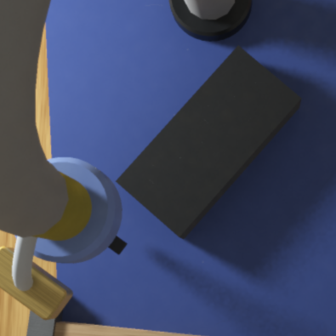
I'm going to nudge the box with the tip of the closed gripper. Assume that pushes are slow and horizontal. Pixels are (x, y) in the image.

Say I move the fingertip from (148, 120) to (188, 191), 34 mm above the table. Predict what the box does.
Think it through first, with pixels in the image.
In the image, it goes mostly down.
The center of mass is at (210, 143).
The push's line passes left of the center of mass.
Pushing down, left of the center of mass, turns it counterclockwise.
Answer: It slides, and turns counterclockwise by about 35° (seen from above).
